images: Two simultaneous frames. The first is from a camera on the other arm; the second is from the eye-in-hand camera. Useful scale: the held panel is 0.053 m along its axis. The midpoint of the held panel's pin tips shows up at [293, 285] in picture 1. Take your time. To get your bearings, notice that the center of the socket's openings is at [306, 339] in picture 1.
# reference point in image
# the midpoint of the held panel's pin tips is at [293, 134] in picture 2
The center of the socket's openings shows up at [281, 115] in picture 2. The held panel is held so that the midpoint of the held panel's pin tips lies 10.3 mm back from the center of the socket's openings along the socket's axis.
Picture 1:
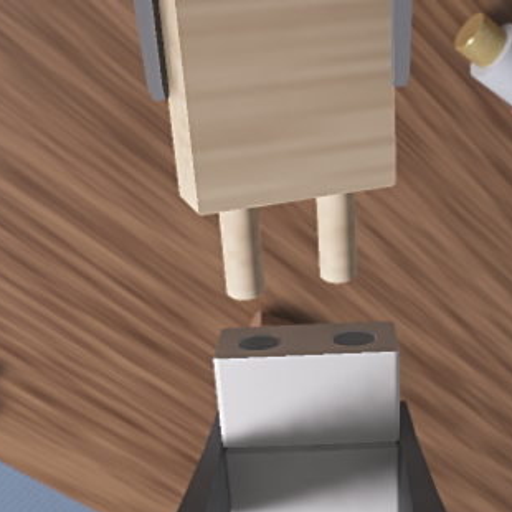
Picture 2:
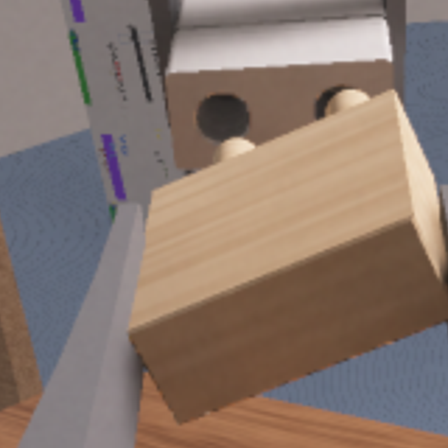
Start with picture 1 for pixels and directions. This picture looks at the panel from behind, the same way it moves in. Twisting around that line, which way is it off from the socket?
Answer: Counterclockwise.

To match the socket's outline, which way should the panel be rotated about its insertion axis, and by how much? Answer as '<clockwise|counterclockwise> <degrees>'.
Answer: clockwise 20.7
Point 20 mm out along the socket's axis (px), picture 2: [280, 176]

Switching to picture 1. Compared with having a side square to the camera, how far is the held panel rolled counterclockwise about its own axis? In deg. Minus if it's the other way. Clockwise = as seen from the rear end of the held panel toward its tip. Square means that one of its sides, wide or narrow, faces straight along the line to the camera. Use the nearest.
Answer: +17.8
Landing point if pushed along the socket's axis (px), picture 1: [296, 342]
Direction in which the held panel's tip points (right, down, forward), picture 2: [0.02, -0.44, 0.90]

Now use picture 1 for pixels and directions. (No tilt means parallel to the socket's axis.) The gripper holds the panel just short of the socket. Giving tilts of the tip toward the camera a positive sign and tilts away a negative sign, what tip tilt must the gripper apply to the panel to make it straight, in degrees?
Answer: +2.2°

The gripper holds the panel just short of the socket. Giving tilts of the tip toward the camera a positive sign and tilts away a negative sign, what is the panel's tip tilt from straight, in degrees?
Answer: -2.2°
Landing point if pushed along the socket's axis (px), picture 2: [293, 104]

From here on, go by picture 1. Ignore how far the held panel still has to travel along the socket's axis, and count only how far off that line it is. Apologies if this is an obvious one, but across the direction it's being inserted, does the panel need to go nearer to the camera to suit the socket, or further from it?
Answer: further

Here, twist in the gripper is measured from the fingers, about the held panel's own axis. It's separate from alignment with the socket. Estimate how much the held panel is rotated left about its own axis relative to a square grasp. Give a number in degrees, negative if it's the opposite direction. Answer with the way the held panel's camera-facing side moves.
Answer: -20.7
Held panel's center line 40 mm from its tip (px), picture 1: [276, 31]
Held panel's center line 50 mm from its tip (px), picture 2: [292, 311]
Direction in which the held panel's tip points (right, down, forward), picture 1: [0.06, 0.88, 0.47]
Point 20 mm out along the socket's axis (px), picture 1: [300, 226]

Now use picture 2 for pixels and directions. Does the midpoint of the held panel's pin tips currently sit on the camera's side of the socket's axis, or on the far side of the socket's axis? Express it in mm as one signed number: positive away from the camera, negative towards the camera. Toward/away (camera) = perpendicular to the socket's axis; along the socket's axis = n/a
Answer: -1.6

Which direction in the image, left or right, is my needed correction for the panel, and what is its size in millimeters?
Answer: Left, 1.5 mm

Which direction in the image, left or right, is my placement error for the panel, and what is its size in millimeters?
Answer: Right, 1.5 mm
